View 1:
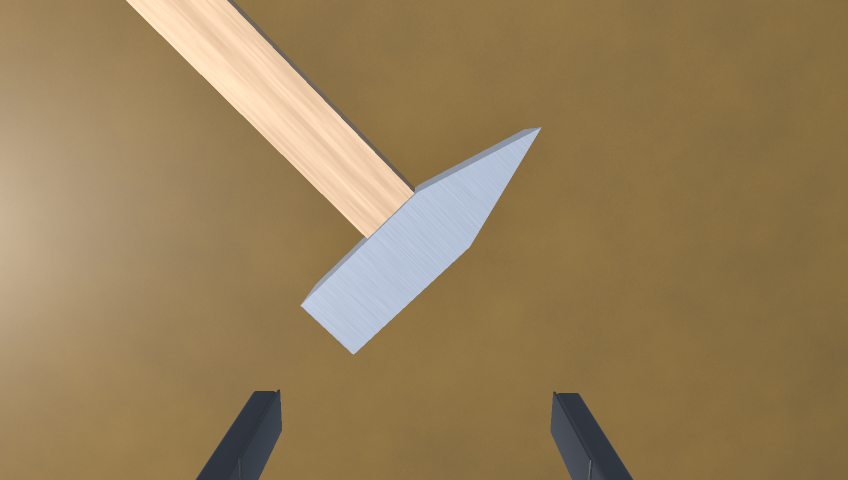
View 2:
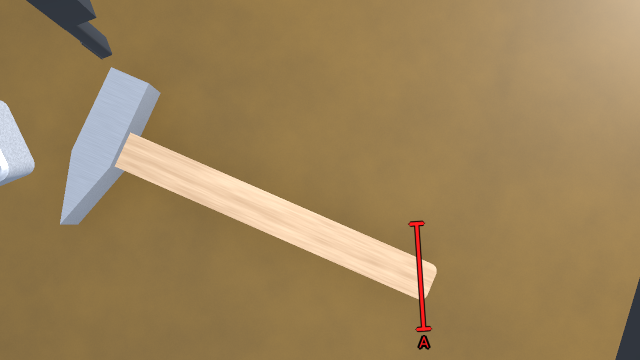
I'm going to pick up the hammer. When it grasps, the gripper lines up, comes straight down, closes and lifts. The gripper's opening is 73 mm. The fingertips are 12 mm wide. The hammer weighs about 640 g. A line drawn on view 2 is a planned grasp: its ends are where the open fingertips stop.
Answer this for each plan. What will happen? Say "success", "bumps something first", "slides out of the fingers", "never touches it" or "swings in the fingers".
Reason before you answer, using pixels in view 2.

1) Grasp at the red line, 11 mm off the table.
Open fingertips: (416, 223) and (423, 329)
Way in: clear.
The fingers overlap it by 10 mm from their tips.
Width at the pads: 29 mm
Once gripped, the pads press on it about 15° from head-on.
Weight: about 640 g
Center of mass: (130, 147), 223 mm horizontally from the middle of where it's gripped
That's more twist than the pads can resist.
Answer: swings in the fingers
